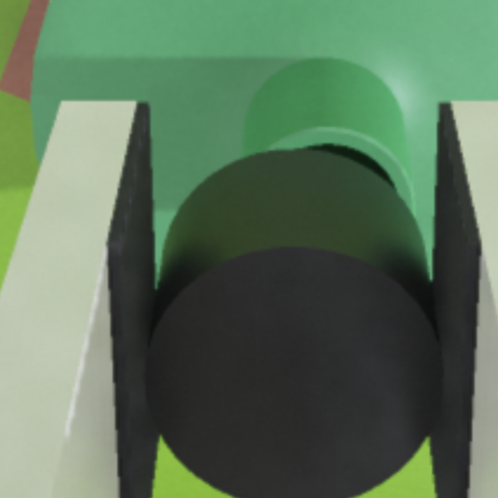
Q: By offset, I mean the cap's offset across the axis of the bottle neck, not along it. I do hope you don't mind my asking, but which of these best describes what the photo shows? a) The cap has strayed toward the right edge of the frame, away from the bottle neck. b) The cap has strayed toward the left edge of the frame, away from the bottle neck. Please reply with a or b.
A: b

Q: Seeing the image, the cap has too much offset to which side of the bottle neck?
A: The left

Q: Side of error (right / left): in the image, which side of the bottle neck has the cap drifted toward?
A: Left
